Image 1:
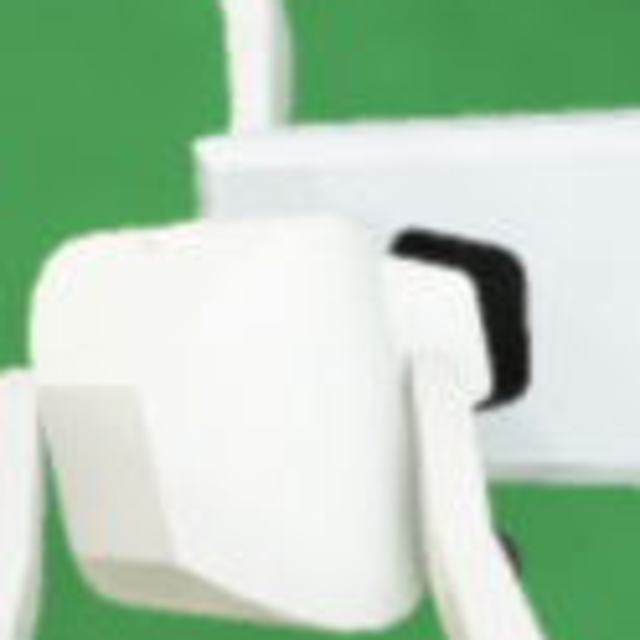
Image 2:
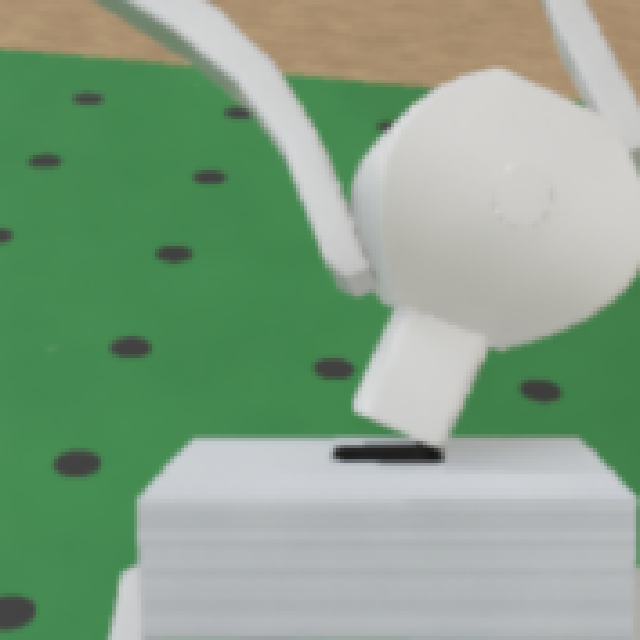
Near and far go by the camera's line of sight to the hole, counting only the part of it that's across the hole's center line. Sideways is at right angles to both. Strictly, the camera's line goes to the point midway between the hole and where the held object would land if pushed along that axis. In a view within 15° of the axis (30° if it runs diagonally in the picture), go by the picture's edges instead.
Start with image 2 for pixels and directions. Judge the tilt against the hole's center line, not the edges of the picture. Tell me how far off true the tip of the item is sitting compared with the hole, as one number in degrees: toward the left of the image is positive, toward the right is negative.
24°

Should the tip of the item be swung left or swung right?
It should be swung right.

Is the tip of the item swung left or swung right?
It's swung left.

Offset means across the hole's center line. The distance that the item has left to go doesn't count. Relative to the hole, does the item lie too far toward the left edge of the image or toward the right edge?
It lies too far toward the right edge.

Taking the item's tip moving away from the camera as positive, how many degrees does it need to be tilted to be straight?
7°

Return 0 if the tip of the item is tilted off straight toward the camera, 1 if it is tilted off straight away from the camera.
0

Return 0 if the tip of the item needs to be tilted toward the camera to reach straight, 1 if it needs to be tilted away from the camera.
1
